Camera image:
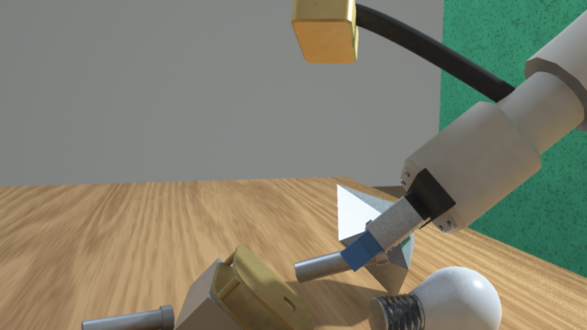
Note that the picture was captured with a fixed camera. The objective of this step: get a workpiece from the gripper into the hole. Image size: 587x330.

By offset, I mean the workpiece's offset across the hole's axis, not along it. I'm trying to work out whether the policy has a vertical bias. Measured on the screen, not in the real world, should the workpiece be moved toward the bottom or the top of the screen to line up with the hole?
Bottom

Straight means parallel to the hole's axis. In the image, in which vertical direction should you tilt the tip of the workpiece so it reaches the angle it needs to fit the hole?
Down

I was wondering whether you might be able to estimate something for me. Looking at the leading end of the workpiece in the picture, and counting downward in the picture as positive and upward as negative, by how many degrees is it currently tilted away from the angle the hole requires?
-29°
